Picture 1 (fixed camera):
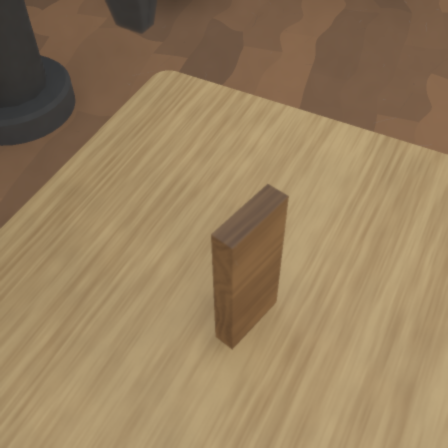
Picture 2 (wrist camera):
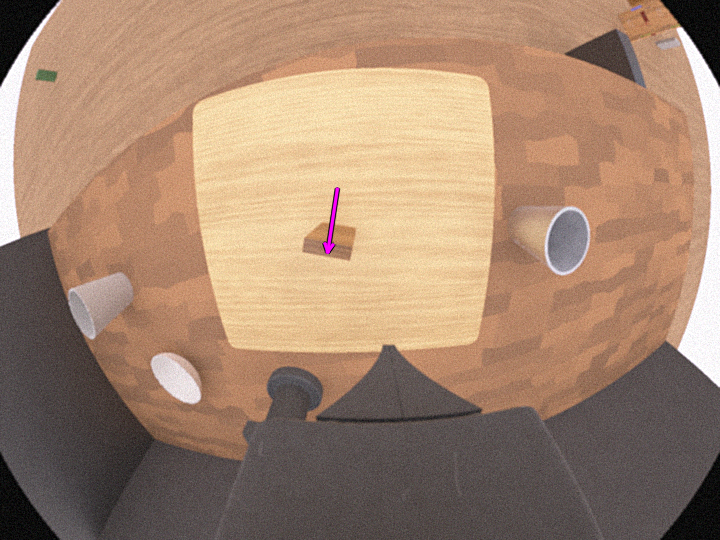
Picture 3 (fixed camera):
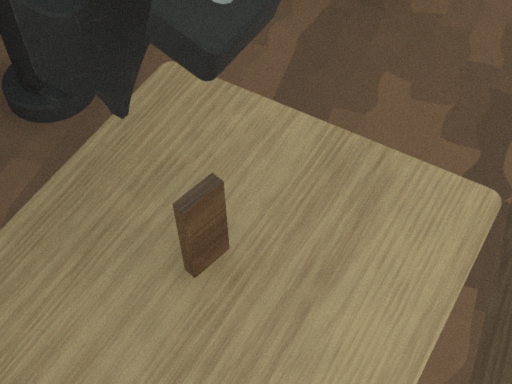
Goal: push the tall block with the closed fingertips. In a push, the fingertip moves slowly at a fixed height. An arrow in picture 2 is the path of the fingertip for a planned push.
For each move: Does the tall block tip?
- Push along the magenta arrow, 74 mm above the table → Yes.
